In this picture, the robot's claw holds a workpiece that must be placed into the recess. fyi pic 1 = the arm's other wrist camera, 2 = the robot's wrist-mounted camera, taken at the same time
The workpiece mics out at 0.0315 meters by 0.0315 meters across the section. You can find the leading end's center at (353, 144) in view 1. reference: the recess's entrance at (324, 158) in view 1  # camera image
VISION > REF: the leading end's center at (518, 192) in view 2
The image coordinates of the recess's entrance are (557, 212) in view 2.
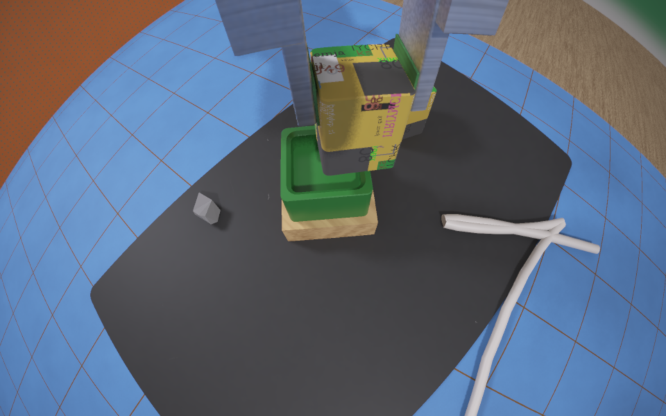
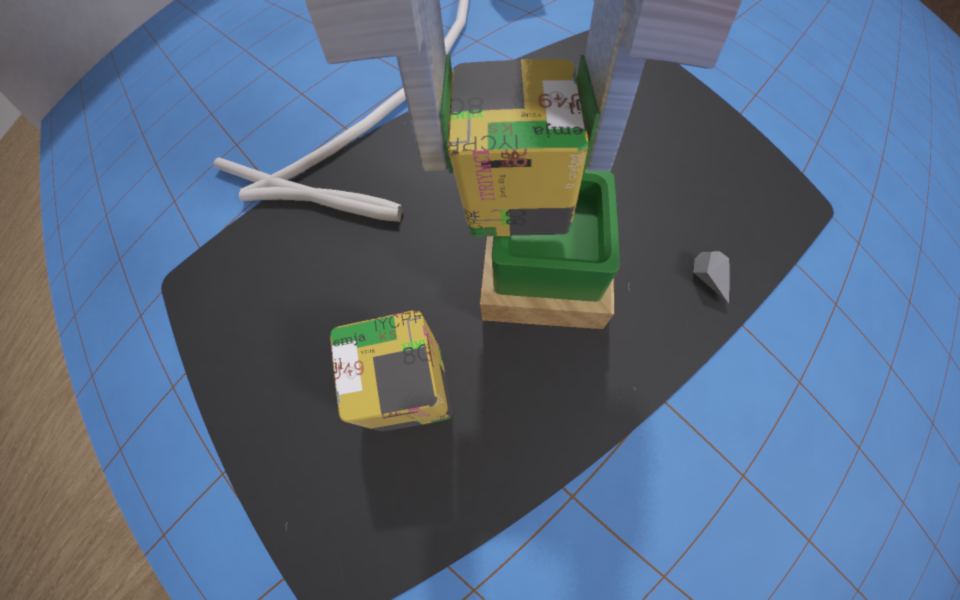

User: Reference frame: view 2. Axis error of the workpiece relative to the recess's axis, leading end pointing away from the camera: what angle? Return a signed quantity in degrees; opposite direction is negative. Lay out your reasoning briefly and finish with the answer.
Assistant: Leading end at (518, 192)
30 mm back along its center line: (516, 132)
If it were straight, that would be at (521, 127)
The difference has a component of 5.2 px toward the camera
At about 2.69 px/mm, that's 5.2 / 2.69 = 1.9 mm
Its back end leans asin(1.9 / 30) = 4° that way, so its leading end points away from the camera
So: 4
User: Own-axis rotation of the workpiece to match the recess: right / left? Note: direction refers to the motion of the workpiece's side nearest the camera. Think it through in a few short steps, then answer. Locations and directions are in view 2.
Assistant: Across its leading end, its midline runs from (471, 194) to (565, 191)
Matched to the recess, that would run from (471, 190) to (565, 195)
So it's rolled about 5° right
So: Left
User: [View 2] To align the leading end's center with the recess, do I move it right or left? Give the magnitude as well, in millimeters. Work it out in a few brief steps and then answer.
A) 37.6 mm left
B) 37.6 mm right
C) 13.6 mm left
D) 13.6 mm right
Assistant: Leading end at (518, 192), recess at (557, 212)
Gap along the axis ≈ 9.9 mm
Pushed straight in, it lands at (517, 209)
Its miss has a component of 39.9 px left
Scale that way ≈ 2.94 px/mm
Offset = 39.9 / 2.94 = 13.6 mm
So: D
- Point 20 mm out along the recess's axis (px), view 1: (321, 132)
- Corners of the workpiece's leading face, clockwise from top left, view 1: (315, 123), (377, 117), (394, 167), (324, 176)
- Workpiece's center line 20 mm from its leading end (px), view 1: (356, 112)
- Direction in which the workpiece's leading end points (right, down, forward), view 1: [-0.01, 0.46, 0.89]
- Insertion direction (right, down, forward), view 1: [0.03, 0.40, 0.92]
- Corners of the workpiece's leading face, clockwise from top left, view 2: (472, 157), (561, 154), (569, 233), (470, 236)
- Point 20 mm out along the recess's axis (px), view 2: (564, 176)
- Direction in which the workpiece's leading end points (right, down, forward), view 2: [0.09, 0.30, 0.95]
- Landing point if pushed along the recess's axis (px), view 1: (352, 156)
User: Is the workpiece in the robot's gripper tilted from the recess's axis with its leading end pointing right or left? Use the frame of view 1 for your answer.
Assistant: Left
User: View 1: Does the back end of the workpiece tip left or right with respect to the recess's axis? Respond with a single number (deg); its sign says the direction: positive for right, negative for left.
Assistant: 2
